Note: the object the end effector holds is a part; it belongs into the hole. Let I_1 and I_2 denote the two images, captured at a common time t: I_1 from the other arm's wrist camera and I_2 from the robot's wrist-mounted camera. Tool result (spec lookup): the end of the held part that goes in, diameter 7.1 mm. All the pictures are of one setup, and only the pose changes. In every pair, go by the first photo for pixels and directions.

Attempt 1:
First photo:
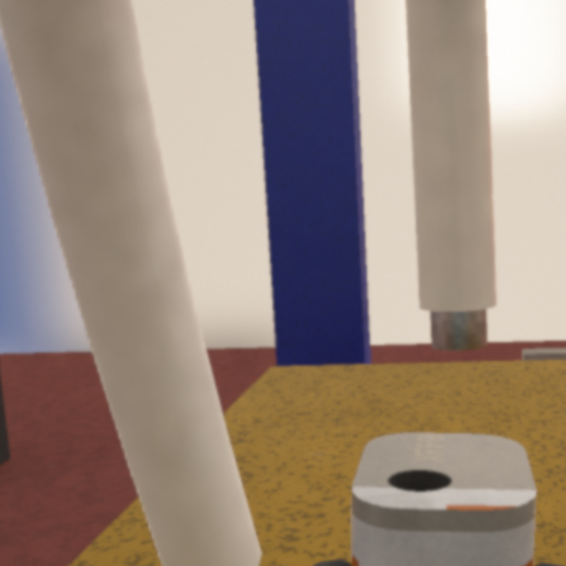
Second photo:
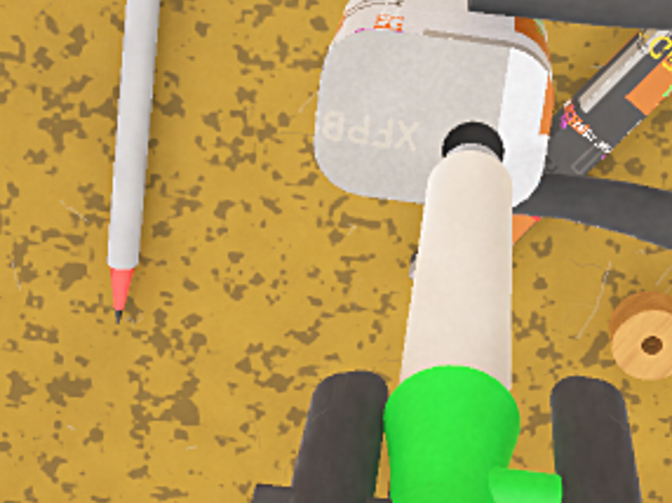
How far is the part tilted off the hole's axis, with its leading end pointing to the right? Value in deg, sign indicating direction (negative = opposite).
+4

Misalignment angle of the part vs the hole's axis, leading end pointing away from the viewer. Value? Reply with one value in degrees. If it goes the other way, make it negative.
-1

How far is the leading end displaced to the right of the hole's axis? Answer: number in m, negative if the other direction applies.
+0.005

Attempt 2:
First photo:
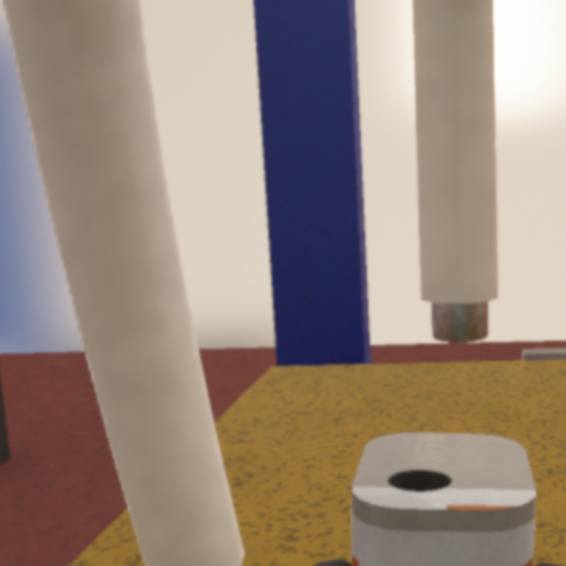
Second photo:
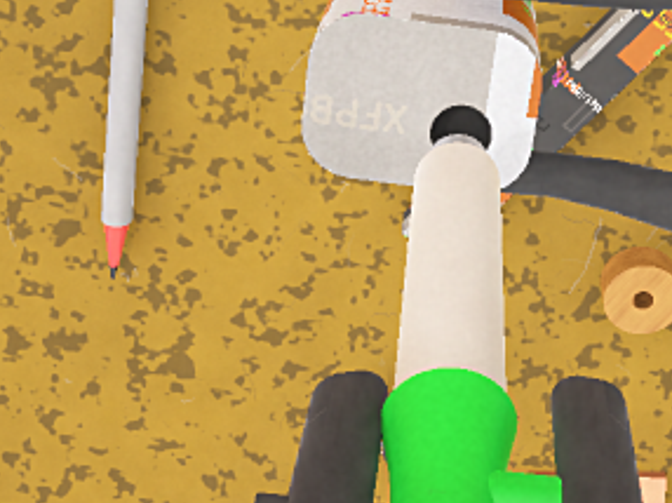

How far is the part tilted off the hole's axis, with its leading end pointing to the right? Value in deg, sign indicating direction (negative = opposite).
+3

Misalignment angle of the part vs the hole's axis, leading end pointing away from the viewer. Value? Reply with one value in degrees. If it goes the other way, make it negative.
+1

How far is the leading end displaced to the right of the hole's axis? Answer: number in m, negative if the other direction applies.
+0.005

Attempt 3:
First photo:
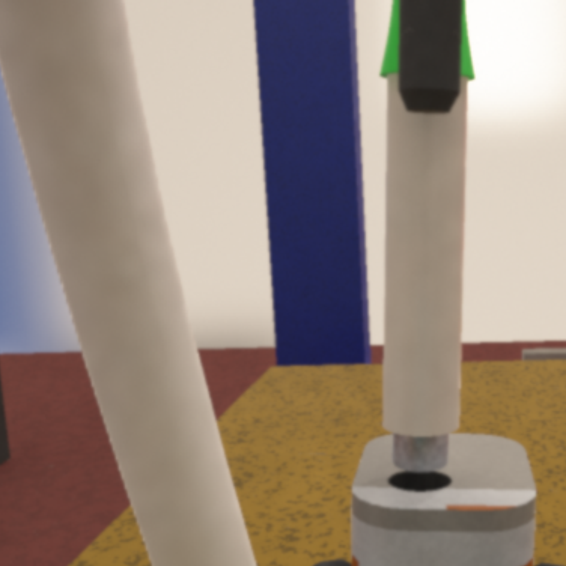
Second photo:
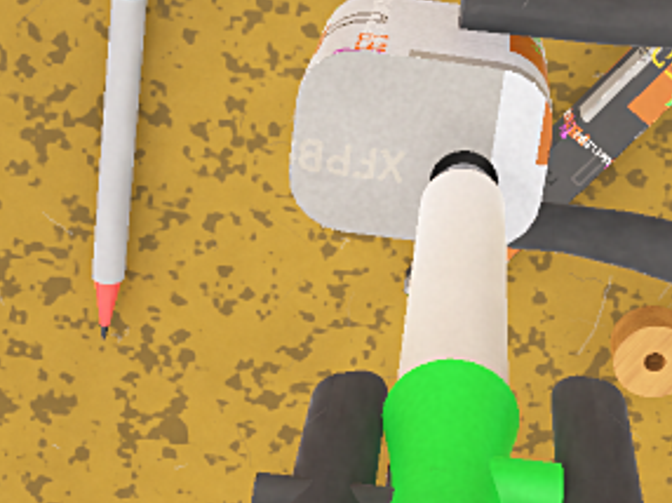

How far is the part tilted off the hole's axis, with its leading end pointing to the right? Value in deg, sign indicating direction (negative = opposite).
0

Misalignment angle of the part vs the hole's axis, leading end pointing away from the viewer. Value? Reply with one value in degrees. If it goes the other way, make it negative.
0

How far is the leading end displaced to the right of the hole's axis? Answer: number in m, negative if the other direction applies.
0.000

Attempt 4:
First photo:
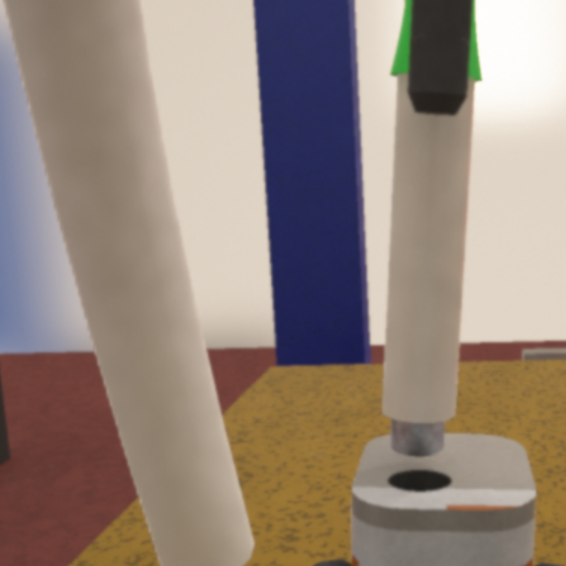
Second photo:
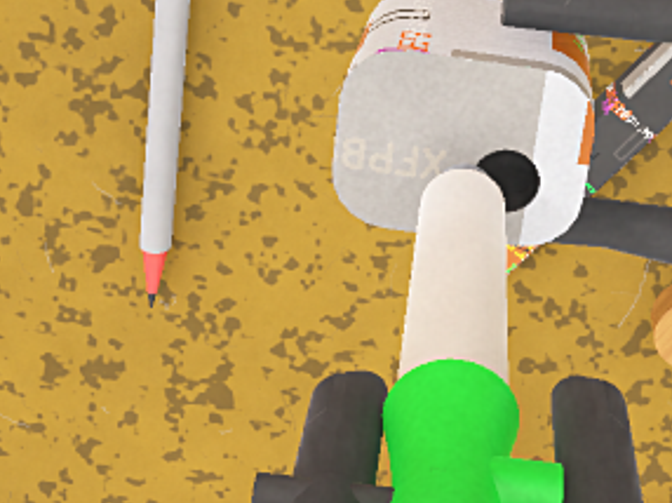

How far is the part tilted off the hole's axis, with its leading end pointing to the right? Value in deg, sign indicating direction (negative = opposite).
-2

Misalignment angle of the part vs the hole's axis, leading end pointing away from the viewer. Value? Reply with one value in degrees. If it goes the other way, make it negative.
+2

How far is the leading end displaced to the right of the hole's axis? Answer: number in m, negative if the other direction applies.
0.000
